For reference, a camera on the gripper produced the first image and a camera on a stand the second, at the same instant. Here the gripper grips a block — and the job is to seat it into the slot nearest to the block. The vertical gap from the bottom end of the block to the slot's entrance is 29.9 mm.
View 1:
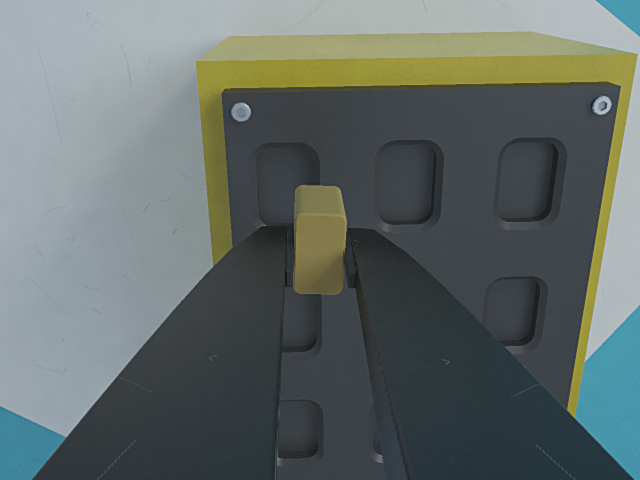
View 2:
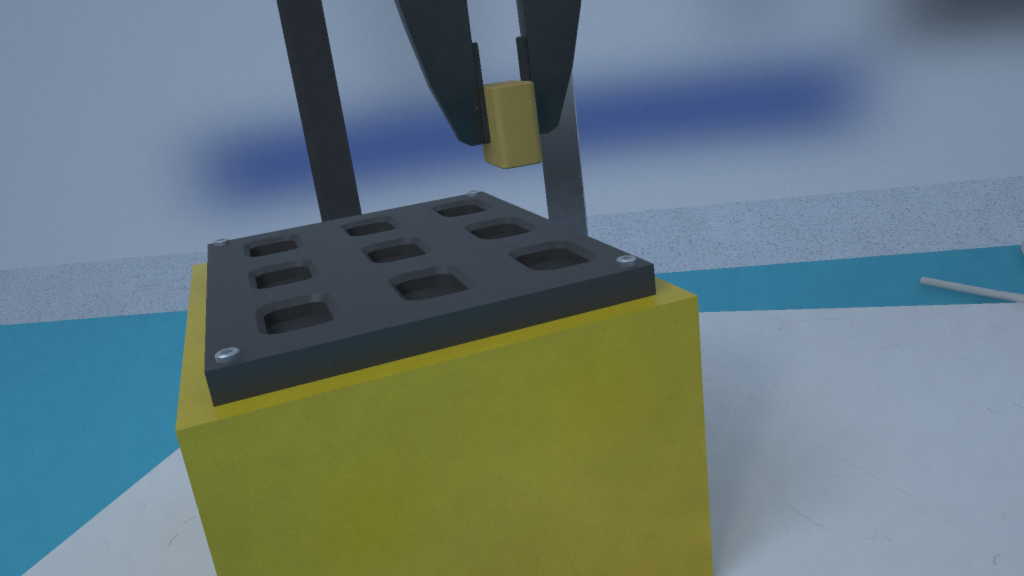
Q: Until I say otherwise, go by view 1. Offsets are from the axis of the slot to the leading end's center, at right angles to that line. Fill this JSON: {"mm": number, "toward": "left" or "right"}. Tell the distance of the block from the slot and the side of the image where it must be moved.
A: {"mm": 9.0, "toward": "left"}
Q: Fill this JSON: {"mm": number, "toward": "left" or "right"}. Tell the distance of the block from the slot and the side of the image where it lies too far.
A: {"mm": 9.0, "toward": "right"}
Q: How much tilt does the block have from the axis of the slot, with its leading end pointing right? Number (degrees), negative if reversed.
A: 0.0
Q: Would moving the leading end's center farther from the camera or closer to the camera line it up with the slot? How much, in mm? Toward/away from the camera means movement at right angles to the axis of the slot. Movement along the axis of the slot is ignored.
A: Farther, 0.6 mm
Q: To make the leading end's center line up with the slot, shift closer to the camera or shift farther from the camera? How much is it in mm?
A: Farther, 0.6 mm
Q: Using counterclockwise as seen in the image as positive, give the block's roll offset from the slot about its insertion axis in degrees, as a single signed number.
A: -3.0
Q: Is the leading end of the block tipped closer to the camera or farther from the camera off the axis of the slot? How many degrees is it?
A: 0.0 deg
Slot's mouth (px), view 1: (285, 190)
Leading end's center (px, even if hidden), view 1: (316, 222)
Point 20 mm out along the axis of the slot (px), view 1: (284, 211)
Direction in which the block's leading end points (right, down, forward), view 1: [-0.03, -0.38, 0.92]
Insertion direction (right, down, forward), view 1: [-0.03, -0.38, 0.92]
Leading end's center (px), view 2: (512, 162)
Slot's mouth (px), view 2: (551, 254)
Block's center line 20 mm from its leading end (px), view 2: (503, 91)
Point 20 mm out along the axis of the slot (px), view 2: (544, 190)
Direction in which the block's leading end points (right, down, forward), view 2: [0.12, 0.94, 0.30]
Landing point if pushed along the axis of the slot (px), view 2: (525, 261)
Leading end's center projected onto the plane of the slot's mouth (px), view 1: (314, 188)
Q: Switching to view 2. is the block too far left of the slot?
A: yes
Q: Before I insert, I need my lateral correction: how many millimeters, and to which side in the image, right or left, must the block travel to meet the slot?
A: 8.3 mm, right
